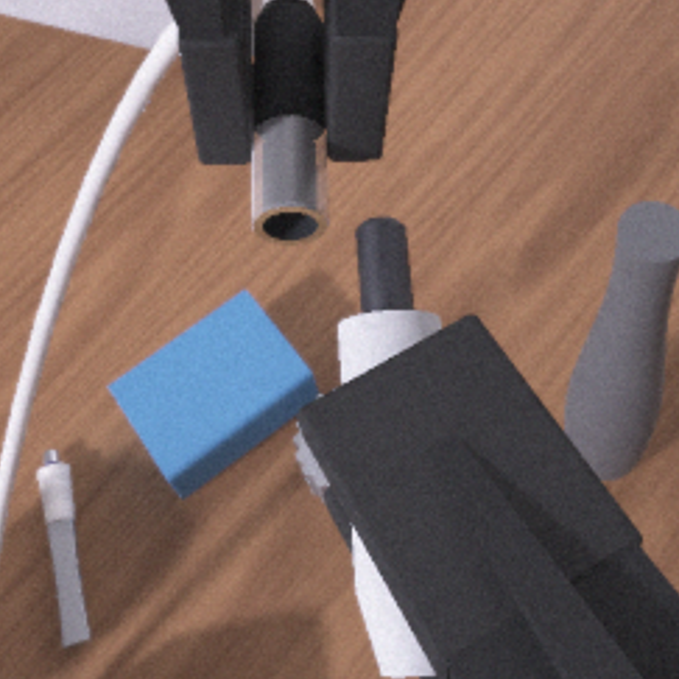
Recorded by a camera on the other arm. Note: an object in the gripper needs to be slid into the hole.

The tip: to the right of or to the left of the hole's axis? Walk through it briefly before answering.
Tip at (379, 222), hole at (290, 226)
Gap along the axis ≈ 0.6 mm
Pushed straight in, it lands at (379, 218)
Its miss has a component of 89.5 px to the right
Scale that way ≈ 9.22 px/mm
Offset = 89.5 / 9.22 = 9.7 mm
=> Right
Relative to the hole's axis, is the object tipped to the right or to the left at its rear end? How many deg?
2 deg right
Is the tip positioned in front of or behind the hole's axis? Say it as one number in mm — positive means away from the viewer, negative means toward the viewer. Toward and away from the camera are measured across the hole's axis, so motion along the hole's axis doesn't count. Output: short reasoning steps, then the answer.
Tip at (379, 222), hole at (290, 226)
Gap along the axis ≈ 0.6 mm
Pushed straight in, it lands at (379, 218)
Its miss has a component of 4.7 px toward the viewer
Scale that way ≈ 4.89 px/mm
Offset = 4.7 / 4.89 = 1.0 mm
=> -1.0
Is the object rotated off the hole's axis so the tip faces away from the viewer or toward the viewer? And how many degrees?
12 deg toward
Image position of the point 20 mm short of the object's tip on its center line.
(396, 412)
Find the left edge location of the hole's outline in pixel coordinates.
(262, 227)
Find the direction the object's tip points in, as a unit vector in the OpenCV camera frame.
[-0.05, -0.91, 0.42]
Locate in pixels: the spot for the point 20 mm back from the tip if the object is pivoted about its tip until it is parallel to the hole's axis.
(392, 400)
